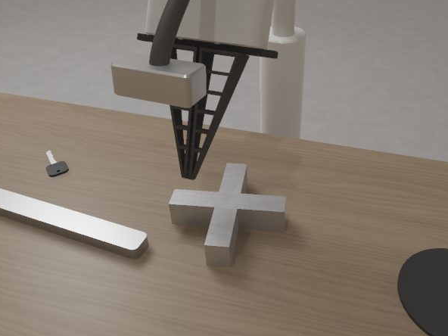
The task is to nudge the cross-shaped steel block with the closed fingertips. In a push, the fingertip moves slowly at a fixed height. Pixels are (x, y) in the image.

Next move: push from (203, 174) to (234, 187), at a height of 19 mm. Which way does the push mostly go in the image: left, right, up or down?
right

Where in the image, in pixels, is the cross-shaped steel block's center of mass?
(228, 210)

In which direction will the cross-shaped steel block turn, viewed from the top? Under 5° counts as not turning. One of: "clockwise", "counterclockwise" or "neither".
clockwise
